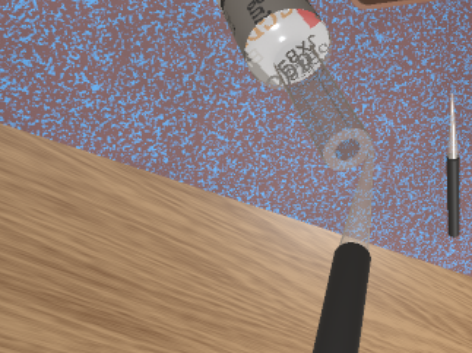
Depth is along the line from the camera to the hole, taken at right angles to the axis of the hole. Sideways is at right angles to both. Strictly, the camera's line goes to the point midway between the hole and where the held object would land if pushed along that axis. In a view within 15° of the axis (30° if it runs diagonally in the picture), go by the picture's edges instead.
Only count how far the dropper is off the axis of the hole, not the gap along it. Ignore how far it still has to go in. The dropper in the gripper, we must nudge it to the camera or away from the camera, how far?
Away from the camera, 2.8 mm.
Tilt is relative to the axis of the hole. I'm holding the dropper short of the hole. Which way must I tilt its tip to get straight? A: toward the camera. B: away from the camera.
A
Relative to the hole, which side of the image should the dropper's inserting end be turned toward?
Left
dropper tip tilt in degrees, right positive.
19
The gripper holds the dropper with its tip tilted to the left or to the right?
The tip is tilted to the right.
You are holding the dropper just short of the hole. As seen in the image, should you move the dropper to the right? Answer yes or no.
No
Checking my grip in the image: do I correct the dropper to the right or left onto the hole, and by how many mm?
Left, 5.7 mm
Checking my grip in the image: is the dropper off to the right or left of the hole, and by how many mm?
Right, 5.7 mm
